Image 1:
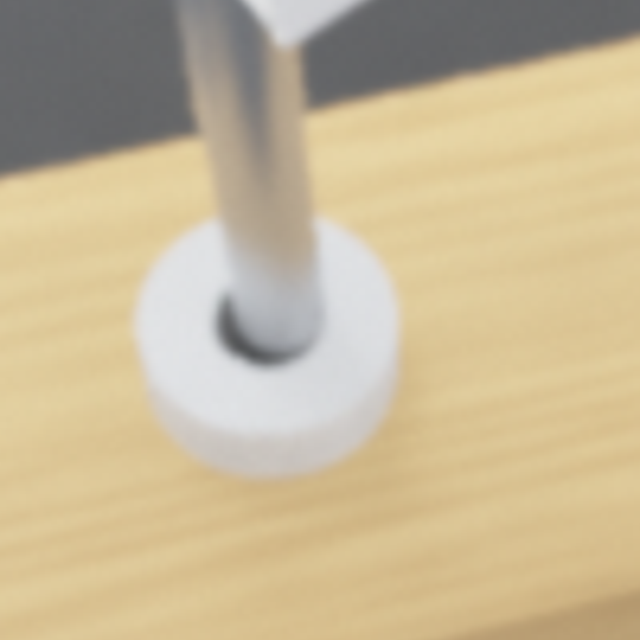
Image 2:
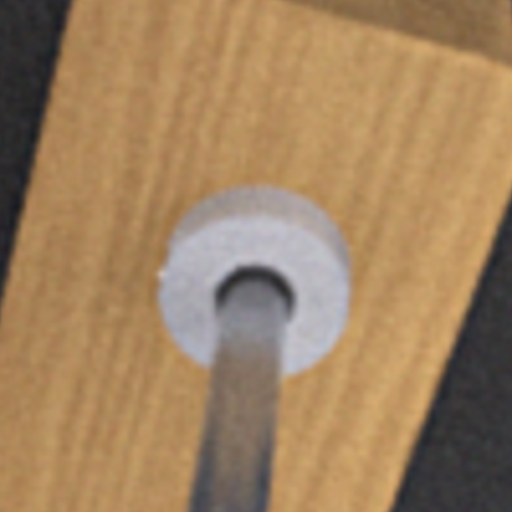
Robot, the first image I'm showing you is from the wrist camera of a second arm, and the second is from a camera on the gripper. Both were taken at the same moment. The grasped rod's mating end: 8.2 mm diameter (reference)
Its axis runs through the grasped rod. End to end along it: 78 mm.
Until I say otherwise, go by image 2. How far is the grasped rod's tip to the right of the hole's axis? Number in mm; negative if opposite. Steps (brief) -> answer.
Tip at (254, 312), hole at (254, 300)
Gap along the axis ≈ 0.3 mm
Pushed straight in, it lands at (254, 310)
Its miss has a component of 1.3 px to the right
Scale that way ≈ 8.27 px/mm
Offset = 1.3 / 8.27 = 0.2 mm
So: 0.2
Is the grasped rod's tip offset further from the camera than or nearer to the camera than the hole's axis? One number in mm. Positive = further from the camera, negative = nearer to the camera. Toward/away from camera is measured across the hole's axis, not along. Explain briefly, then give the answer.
Image 2: tip at (254, 312), hole at (254, 300)
Image 1: tip at (281, 310), hole at (267, 319)
Let g be the gap along the axis, d the offset away from image 2's camera, and s the offset to the right in image 2
s ≈ 0.2 mm
In image 2 it looks 1.4 mm out along the axis: 0.51 g + 0.86 d = 1.4
In image 1 it looks 1.3 mm across the axis (right is positive): 0.94 d - 0.33 s = 1.3
Solving: g = 0.3 mm, d = 1.5 mm
So: 1.5
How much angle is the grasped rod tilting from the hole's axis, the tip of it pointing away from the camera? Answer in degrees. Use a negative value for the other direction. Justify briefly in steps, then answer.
If it were straight, the grasped rod would be seen about 31° from end-on
It's seen about 28° from end-on
Its rear end leans 31 - 28 = 3° nearer to the camera, so its tip points further from the camera
So: 3
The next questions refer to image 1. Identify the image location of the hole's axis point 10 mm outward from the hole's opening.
(262, 256)
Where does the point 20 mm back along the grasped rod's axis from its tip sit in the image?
(261, 181)
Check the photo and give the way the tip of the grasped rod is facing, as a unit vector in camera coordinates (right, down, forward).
[0.04, 0.36, 0.93]
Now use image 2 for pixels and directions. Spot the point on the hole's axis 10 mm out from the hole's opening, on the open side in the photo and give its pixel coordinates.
(249, 344)
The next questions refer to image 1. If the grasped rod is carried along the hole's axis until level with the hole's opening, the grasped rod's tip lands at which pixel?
(281, 312)
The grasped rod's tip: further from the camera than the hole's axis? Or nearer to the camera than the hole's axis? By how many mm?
Further, 0.6 mm
